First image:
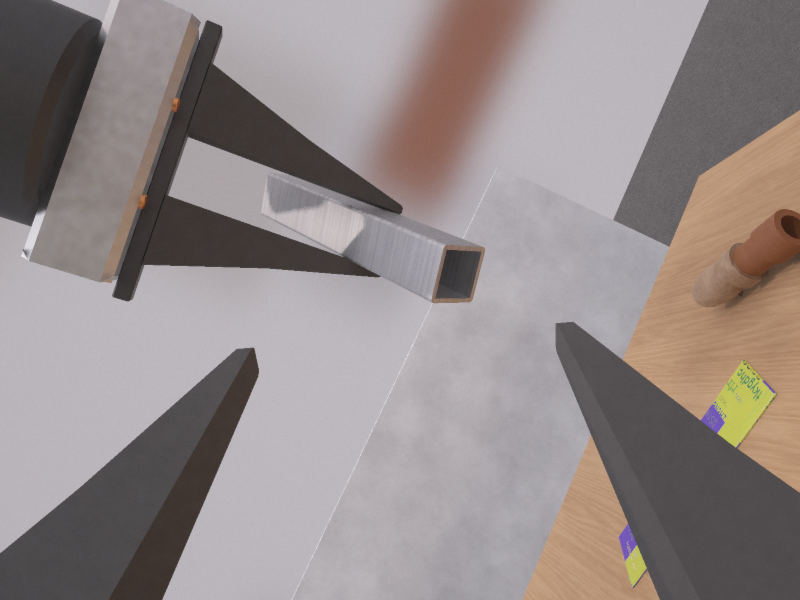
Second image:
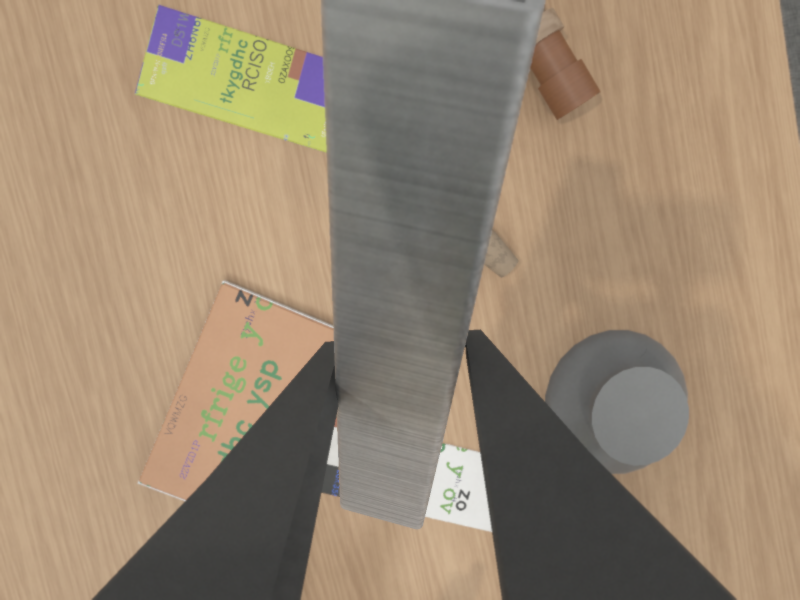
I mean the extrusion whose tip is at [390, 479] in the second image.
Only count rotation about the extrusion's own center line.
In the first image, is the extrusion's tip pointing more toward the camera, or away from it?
toward

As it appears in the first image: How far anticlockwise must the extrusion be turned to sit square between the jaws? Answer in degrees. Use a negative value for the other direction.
-16.0

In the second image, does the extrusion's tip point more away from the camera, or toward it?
away

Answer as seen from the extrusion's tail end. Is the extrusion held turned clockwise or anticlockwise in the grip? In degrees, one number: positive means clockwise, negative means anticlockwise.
16.0

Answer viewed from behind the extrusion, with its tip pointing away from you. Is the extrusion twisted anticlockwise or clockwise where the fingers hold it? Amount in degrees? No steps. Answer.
clockwise, 16.0°
